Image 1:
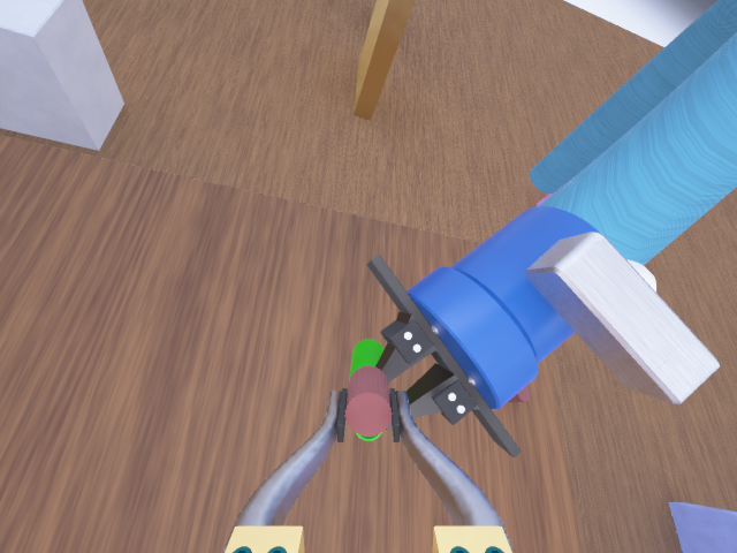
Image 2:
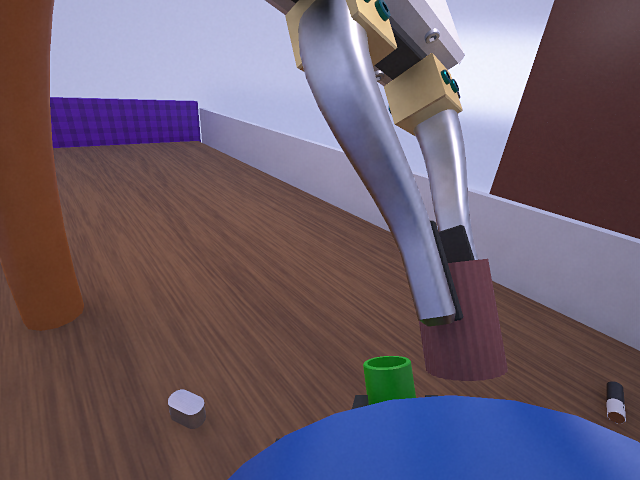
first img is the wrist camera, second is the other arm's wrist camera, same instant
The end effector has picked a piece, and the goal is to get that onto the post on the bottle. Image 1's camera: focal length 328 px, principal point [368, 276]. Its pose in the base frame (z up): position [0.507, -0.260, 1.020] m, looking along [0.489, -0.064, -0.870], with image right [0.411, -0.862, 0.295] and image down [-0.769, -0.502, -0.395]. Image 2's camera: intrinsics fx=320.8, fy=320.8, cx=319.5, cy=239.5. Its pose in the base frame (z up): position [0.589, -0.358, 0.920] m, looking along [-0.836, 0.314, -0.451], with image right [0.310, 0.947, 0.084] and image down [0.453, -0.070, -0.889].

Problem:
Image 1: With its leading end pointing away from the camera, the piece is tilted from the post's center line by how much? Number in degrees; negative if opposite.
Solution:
0
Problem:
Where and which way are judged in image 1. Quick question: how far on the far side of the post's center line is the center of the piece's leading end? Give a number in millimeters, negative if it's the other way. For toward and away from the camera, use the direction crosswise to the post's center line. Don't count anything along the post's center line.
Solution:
-24
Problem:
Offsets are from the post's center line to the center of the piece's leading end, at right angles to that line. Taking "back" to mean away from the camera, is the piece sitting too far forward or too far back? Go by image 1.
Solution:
too far forward
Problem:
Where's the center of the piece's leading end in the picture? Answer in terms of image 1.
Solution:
[368, 384]
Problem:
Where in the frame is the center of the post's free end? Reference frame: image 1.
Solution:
[368, 428]
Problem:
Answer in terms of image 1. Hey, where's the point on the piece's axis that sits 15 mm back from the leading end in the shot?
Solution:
[368, 399]
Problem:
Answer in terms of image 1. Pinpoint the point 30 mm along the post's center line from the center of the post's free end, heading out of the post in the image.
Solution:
[368, 469]
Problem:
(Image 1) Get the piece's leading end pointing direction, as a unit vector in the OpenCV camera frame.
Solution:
[0.00, -0.13, 0.99]
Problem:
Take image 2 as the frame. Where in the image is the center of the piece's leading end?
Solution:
[465, 368]
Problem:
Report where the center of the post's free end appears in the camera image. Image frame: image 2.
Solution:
[386, 361]
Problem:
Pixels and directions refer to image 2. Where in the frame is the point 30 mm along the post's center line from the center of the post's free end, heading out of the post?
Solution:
[373, 265]
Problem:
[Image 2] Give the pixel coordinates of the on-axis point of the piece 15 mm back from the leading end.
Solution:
[455, 310]
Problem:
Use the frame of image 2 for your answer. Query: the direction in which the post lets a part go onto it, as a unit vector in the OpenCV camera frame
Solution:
[0.11, 0.99, -0.12]
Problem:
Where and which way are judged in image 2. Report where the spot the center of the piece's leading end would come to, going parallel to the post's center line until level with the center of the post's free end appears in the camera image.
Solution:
[465, 369]
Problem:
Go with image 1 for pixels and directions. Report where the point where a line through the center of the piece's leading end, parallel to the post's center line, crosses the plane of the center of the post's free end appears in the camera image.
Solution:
[368, 384]
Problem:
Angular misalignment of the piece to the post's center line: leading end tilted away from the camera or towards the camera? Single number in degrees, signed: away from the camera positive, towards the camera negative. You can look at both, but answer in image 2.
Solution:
0
